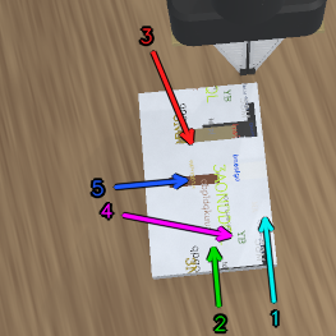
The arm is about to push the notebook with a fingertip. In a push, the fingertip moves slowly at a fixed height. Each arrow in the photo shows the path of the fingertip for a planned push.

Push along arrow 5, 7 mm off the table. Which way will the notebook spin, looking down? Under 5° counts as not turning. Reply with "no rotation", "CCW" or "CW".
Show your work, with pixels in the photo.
The push goes from (116, 187) to (185, 180).
In the photo, it goes mostly right.
The center of mass is at (206, 179).
The push's line passes through the center of mass.
Pushing right, through the center of mass, slides it with almost no turn.
Answer: no rotation
